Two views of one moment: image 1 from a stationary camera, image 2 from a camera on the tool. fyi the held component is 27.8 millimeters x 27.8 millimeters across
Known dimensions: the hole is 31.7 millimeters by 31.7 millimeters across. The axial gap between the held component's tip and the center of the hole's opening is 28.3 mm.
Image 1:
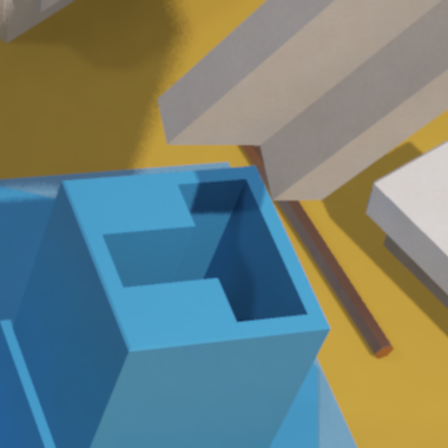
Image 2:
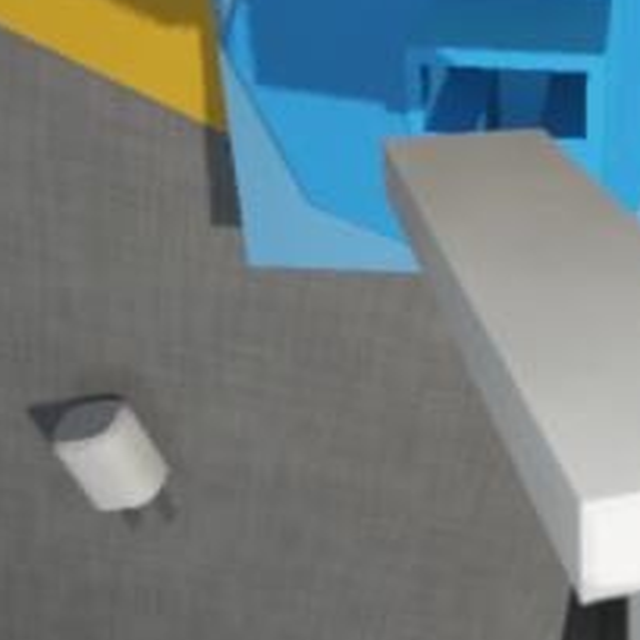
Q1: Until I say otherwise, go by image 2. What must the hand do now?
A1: Swing the held component's rear end 16.3° left and 13.1° to the far side, pivoting on its leading end. Move the held component 3.8 mm right and 1.5 mm to the near side. Then slide it straight in.
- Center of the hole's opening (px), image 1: [195, 252]
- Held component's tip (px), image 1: [231, 125]
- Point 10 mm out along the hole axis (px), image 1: [211, 215]
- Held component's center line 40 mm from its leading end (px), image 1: [361, 16]
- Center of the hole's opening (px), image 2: [505, 146]
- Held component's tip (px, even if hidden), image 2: [465, 209]
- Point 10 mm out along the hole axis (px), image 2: [499, 166]
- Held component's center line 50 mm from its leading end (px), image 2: [536, 317]
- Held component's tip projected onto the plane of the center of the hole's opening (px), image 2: [485, 147]
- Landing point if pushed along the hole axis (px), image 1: [186, 235]
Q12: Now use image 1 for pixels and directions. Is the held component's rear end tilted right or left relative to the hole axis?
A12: Right
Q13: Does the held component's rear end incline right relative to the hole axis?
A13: Yes
